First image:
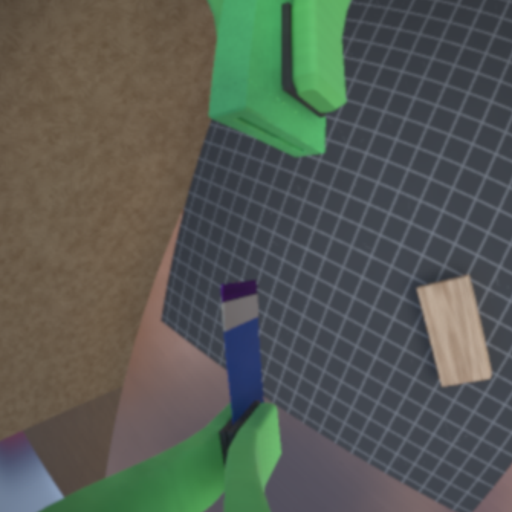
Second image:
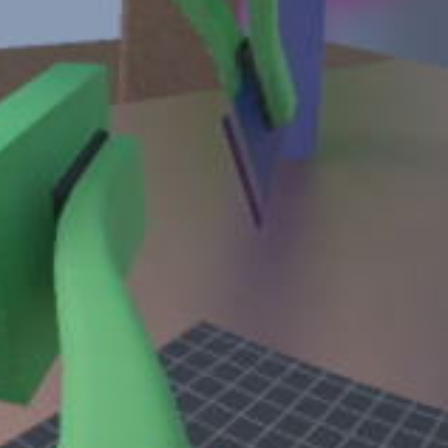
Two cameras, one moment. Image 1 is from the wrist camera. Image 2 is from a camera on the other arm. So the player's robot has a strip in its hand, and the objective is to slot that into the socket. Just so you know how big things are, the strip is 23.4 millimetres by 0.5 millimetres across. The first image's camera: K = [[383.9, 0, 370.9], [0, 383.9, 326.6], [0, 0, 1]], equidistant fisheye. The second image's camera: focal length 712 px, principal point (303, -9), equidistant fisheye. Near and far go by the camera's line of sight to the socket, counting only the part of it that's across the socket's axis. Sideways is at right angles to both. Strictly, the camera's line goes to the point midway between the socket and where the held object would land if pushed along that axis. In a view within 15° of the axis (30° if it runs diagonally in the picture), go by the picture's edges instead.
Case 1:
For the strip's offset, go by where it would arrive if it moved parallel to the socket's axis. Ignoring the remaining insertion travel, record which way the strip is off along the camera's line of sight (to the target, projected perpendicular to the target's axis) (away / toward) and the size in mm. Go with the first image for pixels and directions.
Away, 22.0 mm
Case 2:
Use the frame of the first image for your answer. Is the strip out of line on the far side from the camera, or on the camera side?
On the far side from the camera, 22.0 mm.
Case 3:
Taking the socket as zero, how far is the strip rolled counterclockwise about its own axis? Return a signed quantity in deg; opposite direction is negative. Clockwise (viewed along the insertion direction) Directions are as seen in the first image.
-15
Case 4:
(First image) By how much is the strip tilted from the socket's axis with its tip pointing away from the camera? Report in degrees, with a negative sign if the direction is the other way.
1
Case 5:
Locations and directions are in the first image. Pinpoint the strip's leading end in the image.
(240, 281)
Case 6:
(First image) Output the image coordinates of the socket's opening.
(274, 137)
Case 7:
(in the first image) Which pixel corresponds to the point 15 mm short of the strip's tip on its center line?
(244, 343)
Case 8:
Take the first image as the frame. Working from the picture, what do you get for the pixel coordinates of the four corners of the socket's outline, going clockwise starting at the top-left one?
(234, 119), (240, 117), (305, 151), (300, 152)
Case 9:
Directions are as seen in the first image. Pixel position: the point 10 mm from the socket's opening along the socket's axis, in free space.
(273, 188)
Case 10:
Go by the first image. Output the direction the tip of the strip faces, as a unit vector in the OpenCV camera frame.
[-0.01, -0.99, -0.16]
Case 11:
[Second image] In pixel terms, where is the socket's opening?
(91, 159)
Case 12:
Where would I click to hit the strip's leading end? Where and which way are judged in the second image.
(241, 176)
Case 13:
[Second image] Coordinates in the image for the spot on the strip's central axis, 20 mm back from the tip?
(255, 137)
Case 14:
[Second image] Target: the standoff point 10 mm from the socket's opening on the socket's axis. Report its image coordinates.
(112, 136)
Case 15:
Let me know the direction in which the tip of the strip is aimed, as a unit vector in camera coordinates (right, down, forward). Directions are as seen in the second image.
[-0.07, 0.18, -0.98]
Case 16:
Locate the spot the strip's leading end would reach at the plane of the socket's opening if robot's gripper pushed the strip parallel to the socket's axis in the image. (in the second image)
(212, 251)
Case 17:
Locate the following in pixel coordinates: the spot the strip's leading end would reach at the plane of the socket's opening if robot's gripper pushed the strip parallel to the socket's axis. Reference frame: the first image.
(240, 165)
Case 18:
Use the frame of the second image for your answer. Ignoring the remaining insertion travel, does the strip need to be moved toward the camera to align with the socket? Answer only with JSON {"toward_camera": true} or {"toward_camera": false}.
{"toward_camera": true}
